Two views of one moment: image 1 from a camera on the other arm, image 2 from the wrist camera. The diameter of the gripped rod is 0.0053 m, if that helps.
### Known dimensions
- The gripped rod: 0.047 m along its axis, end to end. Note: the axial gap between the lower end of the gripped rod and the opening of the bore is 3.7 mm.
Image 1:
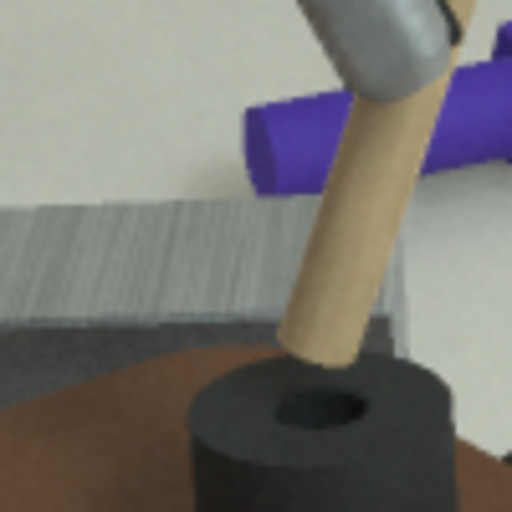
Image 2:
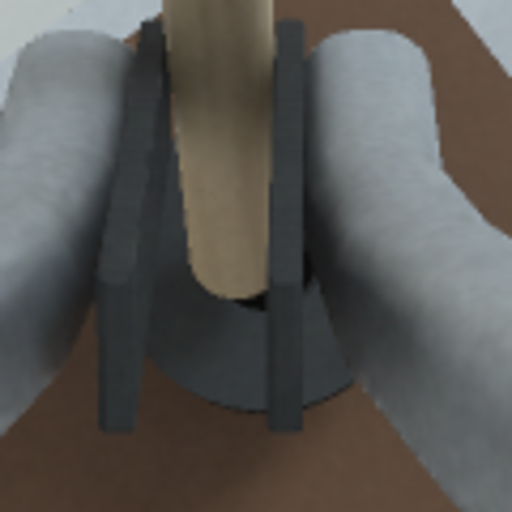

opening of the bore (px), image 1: (320, 406)
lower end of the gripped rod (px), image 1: (316, 345)
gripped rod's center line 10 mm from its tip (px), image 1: (362, 207)
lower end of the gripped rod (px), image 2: (237, 255)
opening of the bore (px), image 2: (263, 258)
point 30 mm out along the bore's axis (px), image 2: (252, 216)
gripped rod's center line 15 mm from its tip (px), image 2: (227, 136)
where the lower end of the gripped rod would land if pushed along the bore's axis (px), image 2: (238, 259)
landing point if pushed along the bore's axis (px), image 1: (319, 397)
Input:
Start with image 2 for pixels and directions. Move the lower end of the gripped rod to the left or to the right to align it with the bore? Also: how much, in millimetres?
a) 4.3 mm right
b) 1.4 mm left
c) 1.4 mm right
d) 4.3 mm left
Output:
c
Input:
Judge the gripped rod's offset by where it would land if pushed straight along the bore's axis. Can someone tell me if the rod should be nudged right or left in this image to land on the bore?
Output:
It should be nudged right.
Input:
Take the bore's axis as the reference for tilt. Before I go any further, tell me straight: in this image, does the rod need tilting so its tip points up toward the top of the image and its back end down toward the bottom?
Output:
Yes
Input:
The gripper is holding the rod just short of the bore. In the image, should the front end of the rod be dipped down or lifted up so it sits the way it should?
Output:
up
